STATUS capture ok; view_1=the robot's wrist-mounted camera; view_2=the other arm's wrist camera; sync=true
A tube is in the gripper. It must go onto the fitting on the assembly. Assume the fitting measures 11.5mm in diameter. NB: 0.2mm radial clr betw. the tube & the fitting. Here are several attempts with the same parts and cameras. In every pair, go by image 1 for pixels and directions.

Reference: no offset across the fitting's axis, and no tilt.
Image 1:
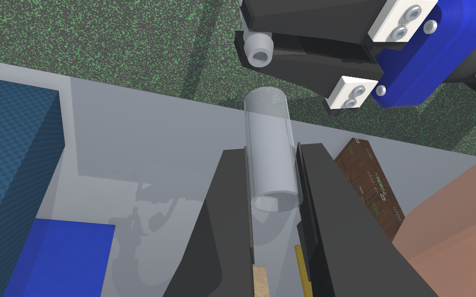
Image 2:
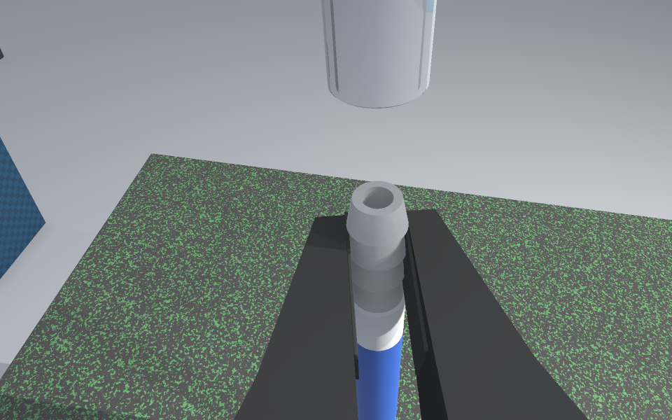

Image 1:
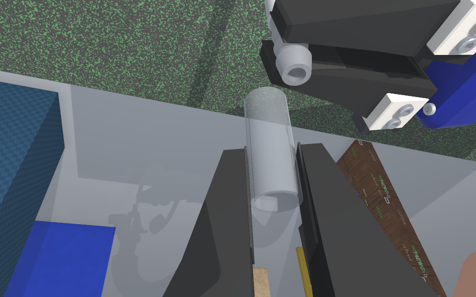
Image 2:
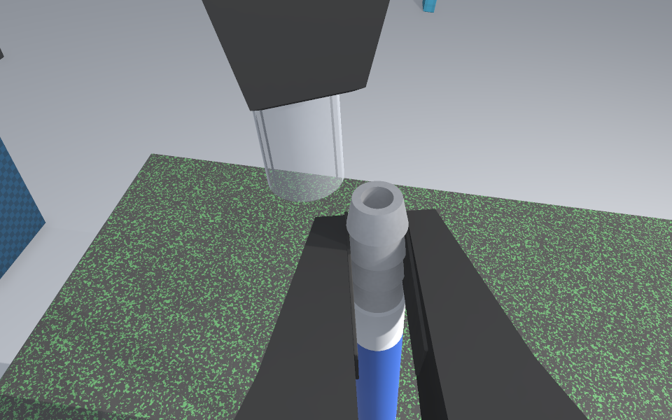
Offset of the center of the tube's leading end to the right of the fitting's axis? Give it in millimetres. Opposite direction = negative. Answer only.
-11.1

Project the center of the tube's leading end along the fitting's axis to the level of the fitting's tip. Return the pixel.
[265, 101]

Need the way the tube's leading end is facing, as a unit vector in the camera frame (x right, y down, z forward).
[-0.04, -0.82, 0.56]

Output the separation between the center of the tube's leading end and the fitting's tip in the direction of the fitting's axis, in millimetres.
0.1 mm

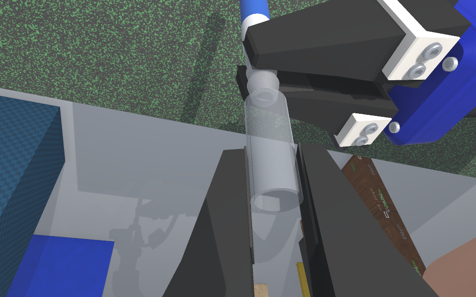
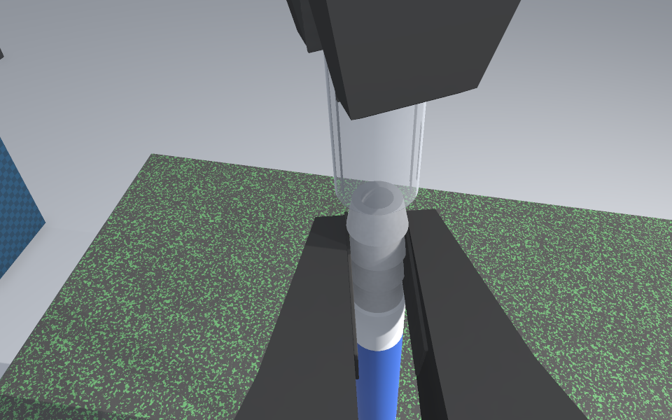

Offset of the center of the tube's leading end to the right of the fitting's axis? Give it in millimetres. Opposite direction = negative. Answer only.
0.0

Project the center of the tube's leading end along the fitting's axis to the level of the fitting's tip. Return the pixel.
[264, 98]

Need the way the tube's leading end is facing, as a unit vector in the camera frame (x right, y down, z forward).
[-0.03, -0.80, 0.60]

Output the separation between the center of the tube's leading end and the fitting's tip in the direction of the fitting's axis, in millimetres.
2.4 mm

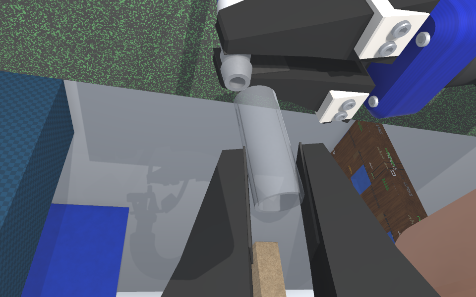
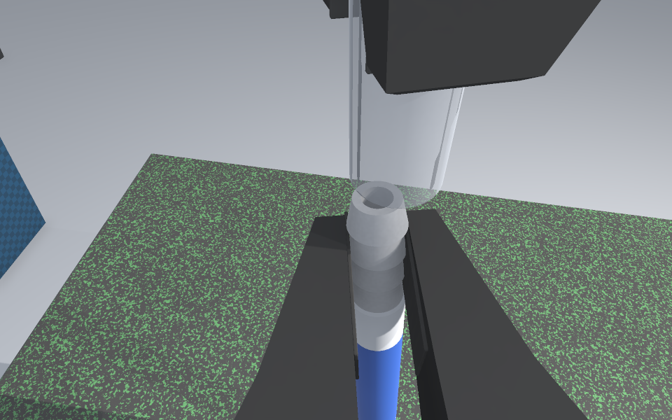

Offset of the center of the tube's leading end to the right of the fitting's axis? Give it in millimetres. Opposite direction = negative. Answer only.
5.4

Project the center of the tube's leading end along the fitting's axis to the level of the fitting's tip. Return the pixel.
[252, 79]

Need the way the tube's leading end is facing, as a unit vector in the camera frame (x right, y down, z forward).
[-0.16, -0.84, 0.51]

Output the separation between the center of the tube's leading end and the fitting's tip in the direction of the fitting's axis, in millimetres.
9.1 mm

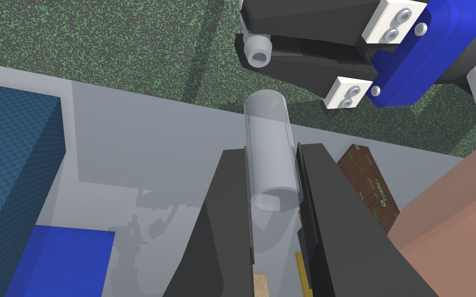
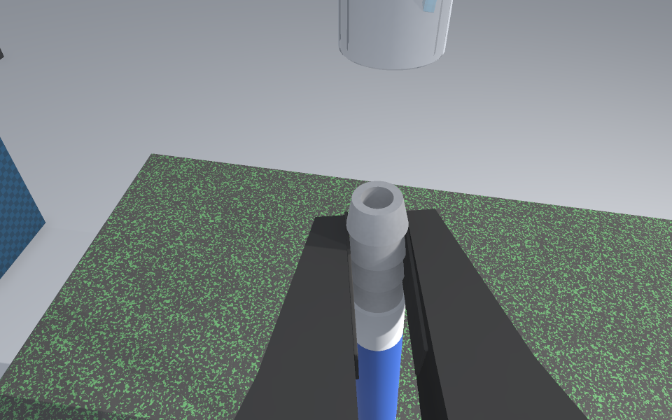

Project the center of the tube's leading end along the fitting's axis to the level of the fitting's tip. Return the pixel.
[258, 54]

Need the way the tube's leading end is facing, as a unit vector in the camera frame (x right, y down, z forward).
[-0.04, -0.78, 0.62]

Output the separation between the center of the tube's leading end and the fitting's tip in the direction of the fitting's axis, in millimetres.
26.5 mm
